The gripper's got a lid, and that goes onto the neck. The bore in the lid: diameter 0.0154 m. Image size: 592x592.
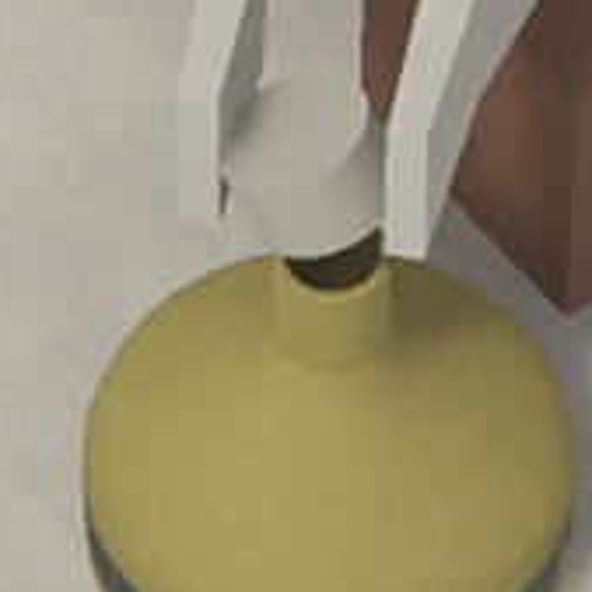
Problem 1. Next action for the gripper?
Tilt the lid's top 21 deg right and 6 deg towards the camera, pivoting on its lower end. Move the lid 0.5 mm right and 1.8 mm towards the camera. Then slide it straight on.
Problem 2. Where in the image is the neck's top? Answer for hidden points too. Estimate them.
(331, 253)
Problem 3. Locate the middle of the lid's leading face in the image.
(327, 198)
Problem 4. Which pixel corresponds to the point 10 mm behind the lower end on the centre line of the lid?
(298, 143)
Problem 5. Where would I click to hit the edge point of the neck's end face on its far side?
(332, 208)
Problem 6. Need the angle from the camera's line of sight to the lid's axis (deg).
49 deg
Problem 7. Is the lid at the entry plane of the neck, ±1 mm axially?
No
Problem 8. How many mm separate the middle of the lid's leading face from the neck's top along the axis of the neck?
8.5 mm
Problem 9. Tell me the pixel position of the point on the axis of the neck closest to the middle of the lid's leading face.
(332, 209)
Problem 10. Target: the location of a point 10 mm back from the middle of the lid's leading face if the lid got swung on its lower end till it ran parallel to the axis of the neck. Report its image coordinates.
(328, 145)
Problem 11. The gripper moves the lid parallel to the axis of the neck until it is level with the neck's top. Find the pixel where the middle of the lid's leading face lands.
(327, 242)
